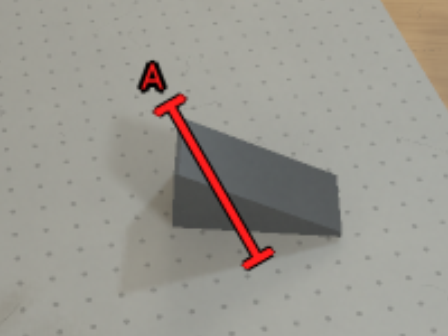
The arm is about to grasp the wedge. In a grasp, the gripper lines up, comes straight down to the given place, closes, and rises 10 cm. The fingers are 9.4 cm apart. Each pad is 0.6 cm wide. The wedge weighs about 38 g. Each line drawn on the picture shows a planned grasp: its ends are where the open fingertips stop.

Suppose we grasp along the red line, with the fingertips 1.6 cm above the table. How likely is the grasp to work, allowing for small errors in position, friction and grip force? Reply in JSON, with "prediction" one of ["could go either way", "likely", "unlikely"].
{"prediction": "likely"}
